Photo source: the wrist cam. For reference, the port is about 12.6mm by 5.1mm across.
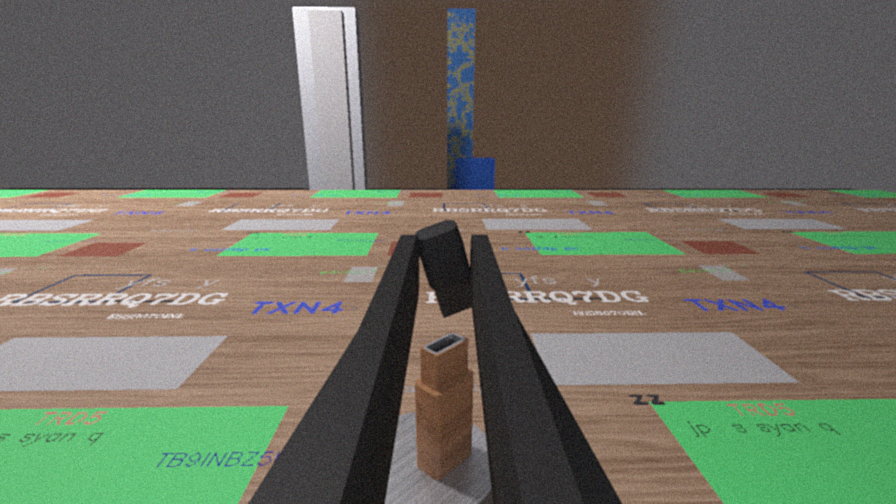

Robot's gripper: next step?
Tilt the gripped connector's upper end 14° right and 14° farther from the camera, pivoting on its tip. Turn it 31° counterclockwise, as seen from its upper end. Shift the gripped connector 4.6 mm left and 6.9 mm closer to the camera. Then guide it straight in.
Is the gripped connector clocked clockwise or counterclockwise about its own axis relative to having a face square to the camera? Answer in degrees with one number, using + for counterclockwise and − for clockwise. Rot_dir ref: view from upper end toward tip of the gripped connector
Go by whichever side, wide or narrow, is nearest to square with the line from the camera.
8
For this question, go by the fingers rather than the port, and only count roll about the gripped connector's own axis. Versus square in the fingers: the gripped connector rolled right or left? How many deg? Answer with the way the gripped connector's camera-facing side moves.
17° right
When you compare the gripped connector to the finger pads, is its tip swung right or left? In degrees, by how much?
13° right
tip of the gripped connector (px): (458,308)
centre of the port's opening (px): (444,342)
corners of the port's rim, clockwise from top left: (425,347), (452,333), (463,338), (436,352)
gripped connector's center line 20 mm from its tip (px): (444,259)
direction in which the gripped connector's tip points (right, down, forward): [0.23, 0.83, 0.51]
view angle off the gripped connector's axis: 52°
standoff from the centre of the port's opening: 9.2 mm
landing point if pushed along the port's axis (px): (458,333)
